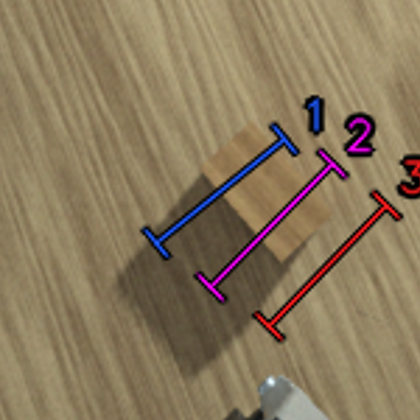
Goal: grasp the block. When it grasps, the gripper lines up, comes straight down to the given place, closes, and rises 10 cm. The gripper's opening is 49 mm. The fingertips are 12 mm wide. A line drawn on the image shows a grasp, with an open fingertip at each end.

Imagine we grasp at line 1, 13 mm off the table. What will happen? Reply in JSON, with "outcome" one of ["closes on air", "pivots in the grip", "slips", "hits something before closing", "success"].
{"outcome": "success"}
